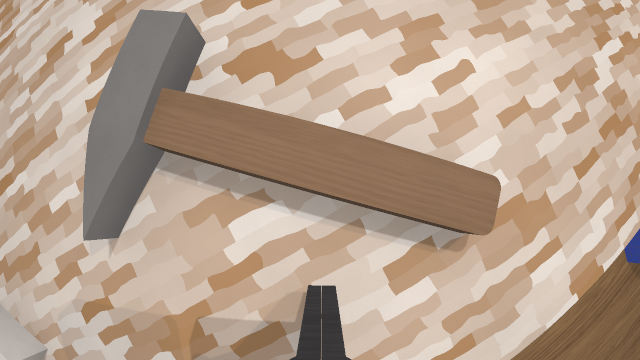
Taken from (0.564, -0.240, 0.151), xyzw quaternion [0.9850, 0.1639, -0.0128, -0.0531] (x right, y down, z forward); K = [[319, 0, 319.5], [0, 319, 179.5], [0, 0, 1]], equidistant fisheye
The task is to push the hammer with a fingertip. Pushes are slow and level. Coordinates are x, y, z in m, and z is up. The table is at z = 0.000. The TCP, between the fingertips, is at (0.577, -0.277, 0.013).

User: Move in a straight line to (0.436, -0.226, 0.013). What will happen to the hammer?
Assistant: It slides, and turns clockwise by about 30° (seen from above).

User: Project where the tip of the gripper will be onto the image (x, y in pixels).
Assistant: (106, 108)

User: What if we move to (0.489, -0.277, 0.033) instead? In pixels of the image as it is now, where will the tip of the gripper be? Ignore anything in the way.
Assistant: (125, 236)

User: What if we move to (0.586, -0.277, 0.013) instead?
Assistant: (341, 309)

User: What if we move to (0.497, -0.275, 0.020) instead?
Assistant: (154, 236)

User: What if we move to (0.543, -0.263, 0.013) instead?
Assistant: (259, 247)
